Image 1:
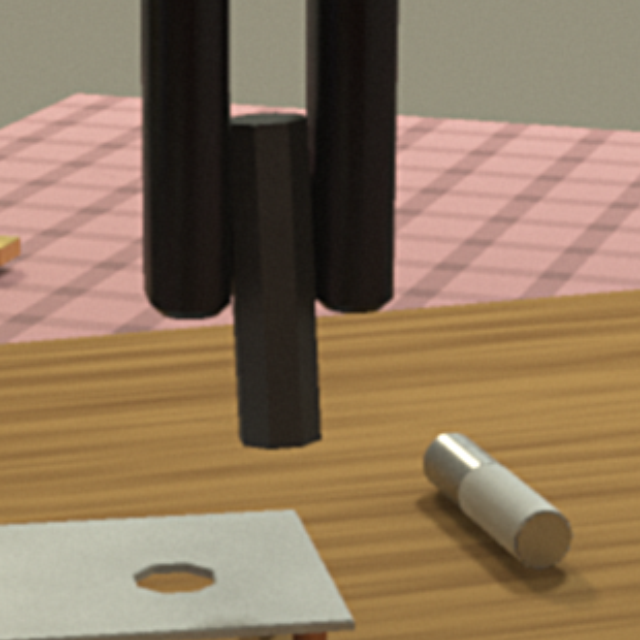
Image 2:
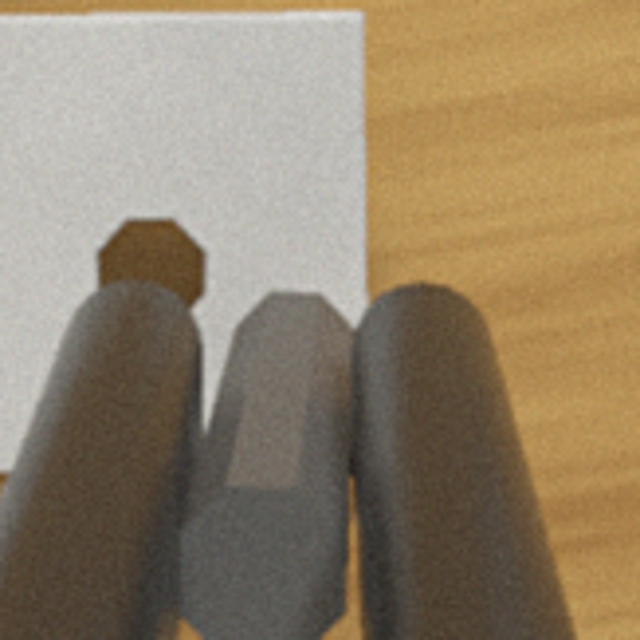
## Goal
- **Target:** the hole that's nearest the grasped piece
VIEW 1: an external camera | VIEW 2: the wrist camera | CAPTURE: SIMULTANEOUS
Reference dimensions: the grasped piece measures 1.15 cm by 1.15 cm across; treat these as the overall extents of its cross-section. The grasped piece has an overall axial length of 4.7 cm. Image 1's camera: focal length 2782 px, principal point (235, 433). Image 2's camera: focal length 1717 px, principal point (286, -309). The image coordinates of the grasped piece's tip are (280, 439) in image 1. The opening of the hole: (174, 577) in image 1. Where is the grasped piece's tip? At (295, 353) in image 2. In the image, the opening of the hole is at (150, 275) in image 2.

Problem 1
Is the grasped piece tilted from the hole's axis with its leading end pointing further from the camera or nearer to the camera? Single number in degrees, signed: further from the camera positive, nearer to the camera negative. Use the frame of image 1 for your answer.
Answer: -4
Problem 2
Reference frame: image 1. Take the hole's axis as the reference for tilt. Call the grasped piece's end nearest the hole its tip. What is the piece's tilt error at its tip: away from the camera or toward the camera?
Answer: The tip is off by 4° toward the camera.
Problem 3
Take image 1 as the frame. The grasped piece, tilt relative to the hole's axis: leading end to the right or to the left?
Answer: right
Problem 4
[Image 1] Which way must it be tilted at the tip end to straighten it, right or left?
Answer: left
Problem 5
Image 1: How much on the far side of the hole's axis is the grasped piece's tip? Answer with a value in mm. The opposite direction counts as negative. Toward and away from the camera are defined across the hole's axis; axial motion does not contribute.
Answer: 2.0
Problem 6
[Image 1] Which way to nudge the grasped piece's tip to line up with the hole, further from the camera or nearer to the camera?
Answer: nearer
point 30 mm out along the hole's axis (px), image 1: (173, 383)
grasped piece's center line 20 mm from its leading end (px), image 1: (273, 305)
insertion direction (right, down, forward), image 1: [0.00, 0.95, 0.31]
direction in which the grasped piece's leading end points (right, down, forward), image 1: [0.05, 0.97, 0.25]
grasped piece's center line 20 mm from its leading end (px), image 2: (283, 430)
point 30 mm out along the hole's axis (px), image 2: (118, 390)
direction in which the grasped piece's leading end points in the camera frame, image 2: [0.05, 0.07, 1.00]
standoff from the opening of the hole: 20.8 mm
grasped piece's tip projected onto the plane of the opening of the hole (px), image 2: (297, 278)
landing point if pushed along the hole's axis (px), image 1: (279, 573)
